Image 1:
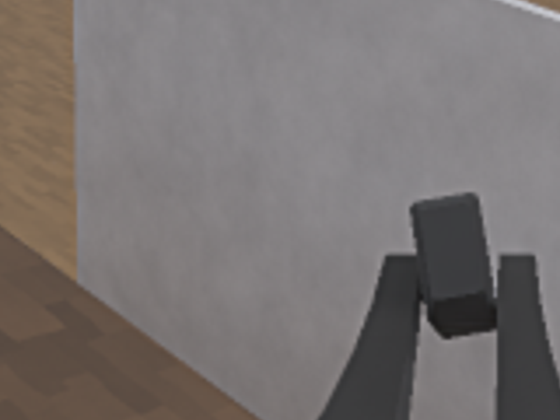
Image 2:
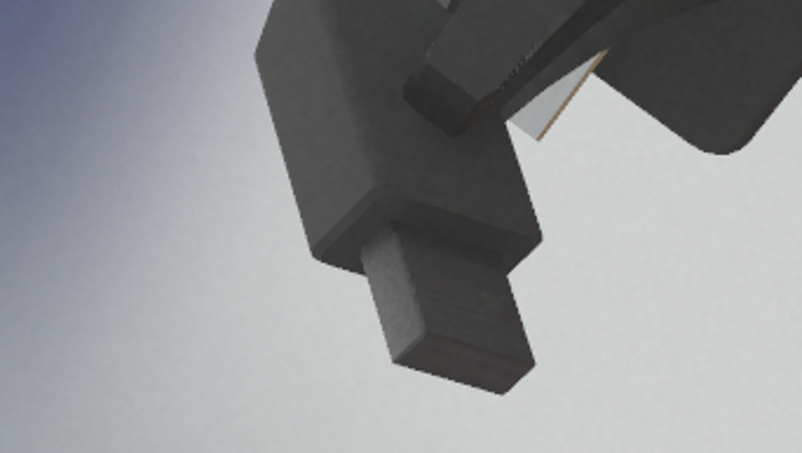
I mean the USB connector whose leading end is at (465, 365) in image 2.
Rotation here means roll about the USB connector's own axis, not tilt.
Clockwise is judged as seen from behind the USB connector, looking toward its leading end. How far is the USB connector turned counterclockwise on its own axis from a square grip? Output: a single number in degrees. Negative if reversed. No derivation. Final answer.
10

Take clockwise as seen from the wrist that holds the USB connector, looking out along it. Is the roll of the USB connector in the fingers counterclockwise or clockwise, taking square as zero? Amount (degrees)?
Counterclockwise, 10°
